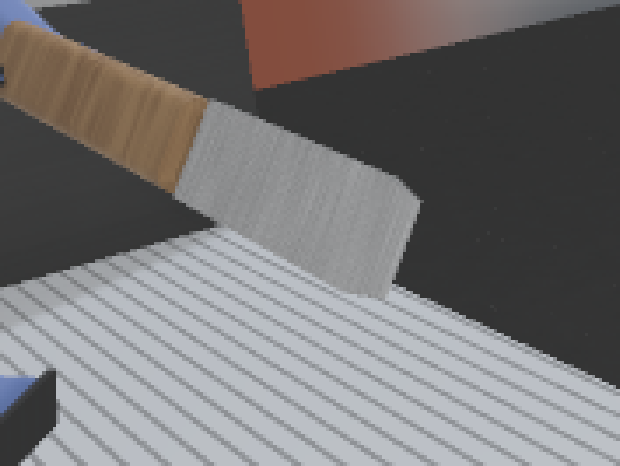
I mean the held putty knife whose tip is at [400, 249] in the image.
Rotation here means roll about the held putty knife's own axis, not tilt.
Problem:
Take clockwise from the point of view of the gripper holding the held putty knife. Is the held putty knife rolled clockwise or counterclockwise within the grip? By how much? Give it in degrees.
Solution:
27° counterclockwise
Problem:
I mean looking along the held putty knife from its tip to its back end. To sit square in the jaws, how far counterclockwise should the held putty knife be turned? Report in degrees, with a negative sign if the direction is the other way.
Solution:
27
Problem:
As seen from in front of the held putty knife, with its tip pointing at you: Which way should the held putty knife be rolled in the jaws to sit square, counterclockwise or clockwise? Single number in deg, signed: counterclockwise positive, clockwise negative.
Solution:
27
